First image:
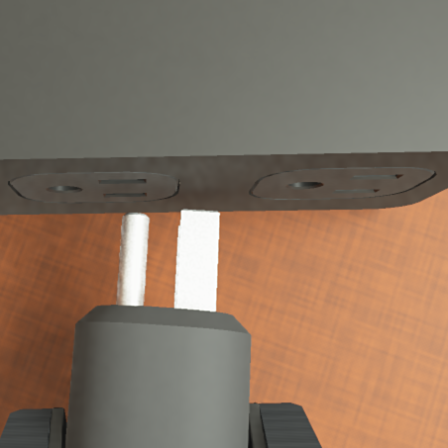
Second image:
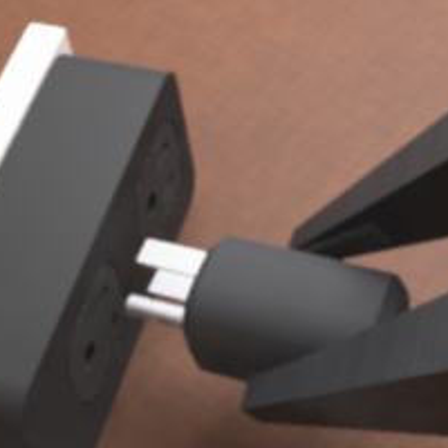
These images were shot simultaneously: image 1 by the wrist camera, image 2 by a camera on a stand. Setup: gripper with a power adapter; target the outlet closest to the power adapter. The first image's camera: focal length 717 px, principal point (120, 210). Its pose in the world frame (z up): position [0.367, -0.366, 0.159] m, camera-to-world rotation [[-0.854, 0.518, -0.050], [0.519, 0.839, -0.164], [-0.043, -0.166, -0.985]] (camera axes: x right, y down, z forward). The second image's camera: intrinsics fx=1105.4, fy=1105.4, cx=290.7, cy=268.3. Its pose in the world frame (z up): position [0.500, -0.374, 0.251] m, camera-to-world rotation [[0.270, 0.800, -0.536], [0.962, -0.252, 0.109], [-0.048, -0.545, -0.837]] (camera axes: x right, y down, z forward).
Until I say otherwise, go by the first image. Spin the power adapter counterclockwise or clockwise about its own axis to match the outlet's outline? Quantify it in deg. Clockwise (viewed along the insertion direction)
0°
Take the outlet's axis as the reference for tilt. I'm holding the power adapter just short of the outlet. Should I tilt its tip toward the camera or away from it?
Toward the camera.
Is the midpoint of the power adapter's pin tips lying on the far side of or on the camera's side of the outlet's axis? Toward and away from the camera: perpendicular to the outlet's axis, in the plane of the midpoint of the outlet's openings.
camera's side
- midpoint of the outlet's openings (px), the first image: (96, 189)
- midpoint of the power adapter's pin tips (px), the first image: (168, 216)
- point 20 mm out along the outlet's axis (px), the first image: (96, 297)
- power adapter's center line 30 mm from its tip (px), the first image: (159, 390)
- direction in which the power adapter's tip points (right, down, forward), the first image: [0.07, -0.97, 0.22]
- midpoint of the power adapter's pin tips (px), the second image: (138, 284)
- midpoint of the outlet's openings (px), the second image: (98, 334)
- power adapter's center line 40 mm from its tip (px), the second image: (298, 324)
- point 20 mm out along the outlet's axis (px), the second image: (179, 351)
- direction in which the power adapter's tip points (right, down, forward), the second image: [-0.94, -0.22, 0.27]
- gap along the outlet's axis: 6 mm
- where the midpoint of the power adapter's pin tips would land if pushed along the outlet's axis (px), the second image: (115, 279)
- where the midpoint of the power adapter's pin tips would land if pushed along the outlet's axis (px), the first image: (168, 183)
